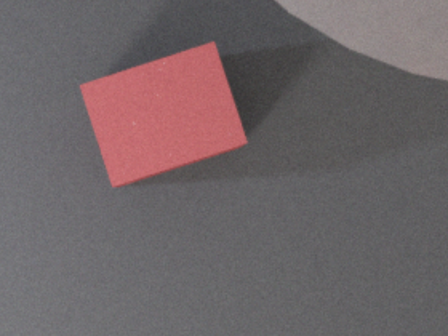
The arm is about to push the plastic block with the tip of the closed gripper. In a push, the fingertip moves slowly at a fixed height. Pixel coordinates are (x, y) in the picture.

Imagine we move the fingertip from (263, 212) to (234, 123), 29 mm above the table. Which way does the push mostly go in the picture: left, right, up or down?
up

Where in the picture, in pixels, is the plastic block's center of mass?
(163, 118)

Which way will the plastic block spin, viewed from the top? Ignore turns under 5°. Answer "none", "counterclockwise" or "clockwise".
counterclockwise
